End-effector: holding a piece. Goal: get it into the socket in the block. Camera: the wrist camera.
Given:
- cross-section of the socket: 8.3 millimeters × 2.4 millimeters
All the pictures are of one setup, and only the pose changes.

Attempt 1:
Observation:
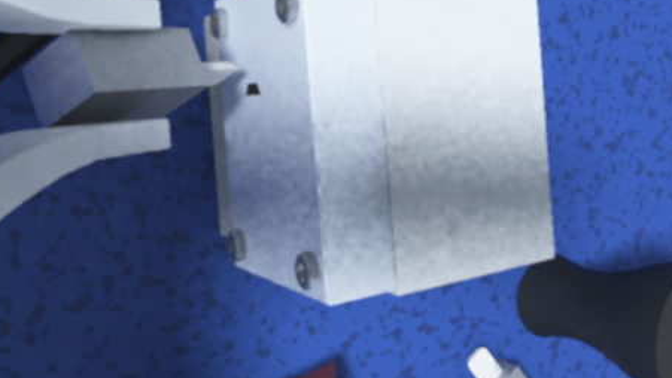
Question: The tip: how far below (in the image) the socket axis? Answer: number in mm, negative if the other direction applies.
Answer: -3.6
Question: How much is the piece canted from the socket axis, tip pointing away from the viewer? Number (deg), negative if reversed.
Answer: 25
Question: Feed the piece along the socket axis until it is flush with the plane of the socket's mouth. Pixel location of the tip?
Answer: x=251, y=70

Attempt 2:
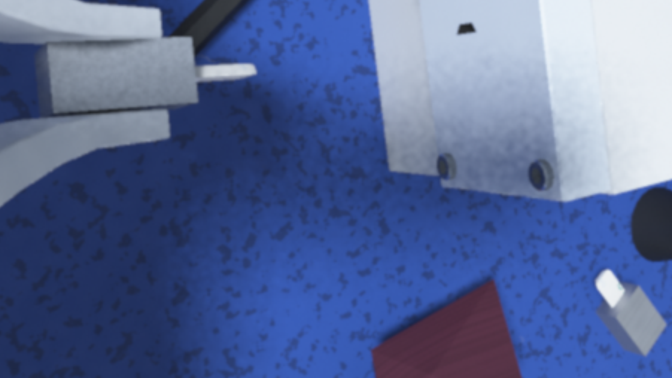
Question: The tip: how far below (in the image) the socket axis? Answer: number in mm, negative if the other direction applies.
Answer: 4.2
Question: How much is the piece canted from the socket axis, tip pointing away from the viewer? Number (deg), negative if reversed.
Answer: 0
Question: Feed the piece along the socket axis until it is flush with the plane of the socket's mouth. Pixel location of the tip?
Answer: x=480, y=45

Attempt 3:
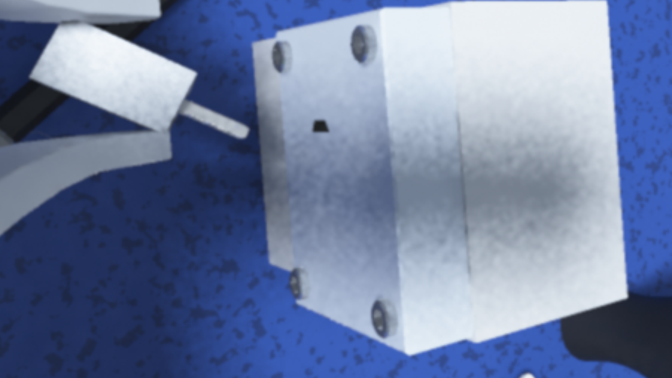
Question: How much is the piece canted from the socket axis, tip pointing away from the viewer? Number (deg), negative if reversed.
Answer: -15
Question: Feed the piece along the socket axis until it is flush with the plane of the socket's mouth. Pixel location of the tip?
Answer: x=322, y=126

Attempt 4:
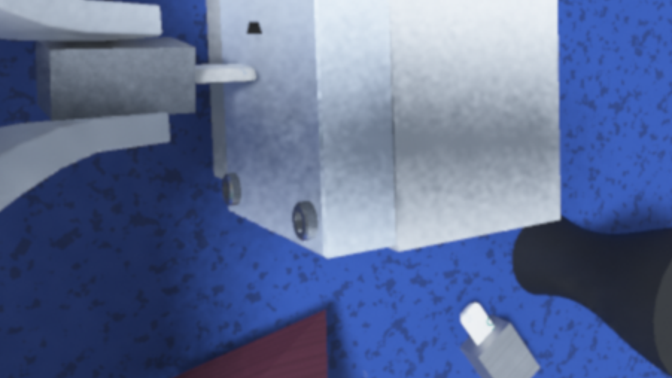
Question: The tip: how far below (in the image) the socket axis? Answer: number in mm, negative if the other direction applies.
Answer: 8.1
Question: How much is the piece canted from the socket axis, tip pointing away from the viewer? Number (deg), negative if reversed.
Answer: 0
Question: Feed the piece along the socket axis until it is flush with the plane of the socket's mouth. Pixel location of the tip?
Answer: x=256, y=71
